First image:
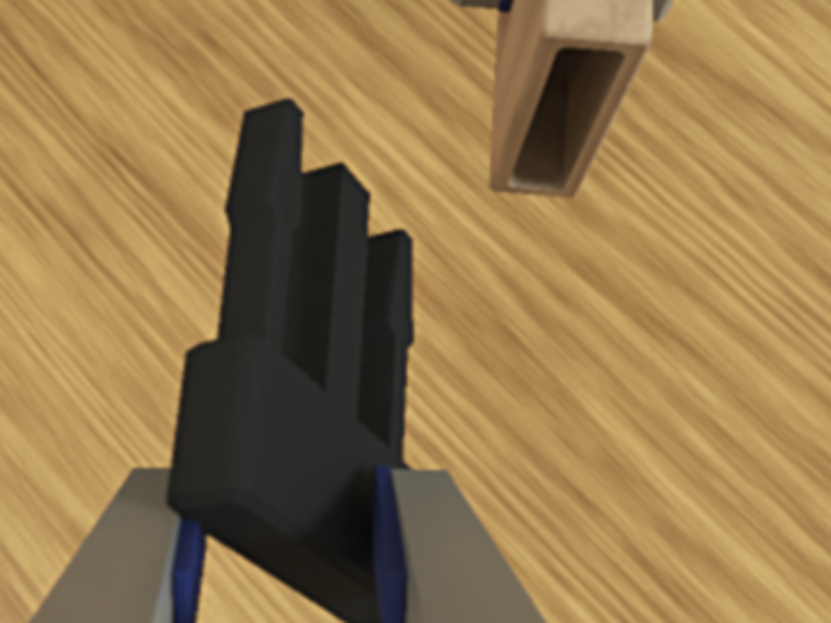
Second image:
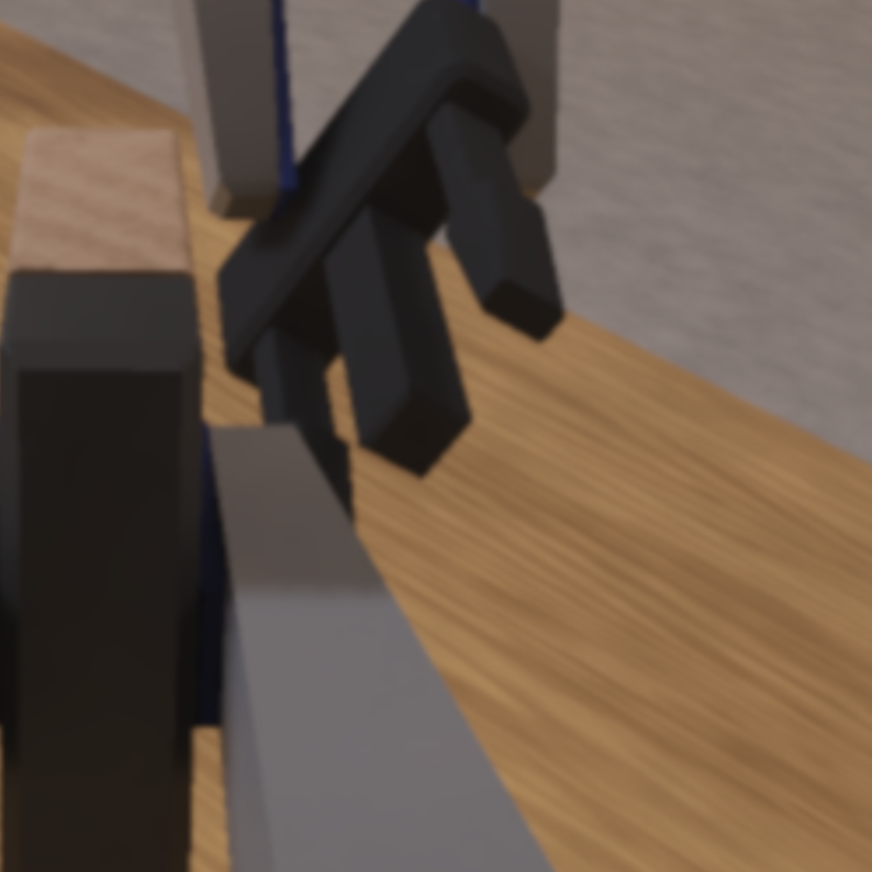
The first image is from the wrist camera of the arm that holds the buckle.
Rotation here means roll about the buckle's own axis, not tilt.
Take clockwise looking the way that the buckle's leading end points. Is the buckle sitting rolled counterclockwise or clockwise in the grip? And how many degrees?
30° counterclockwise
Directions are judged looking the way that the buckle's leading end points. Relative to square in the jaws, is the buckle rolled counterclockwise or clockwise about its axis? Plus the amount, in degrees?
30° counterclockwise
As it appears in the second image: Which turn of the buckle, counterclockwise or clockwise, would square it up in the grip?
Counterclockwise
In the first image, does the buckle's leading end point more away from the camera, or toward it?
Away
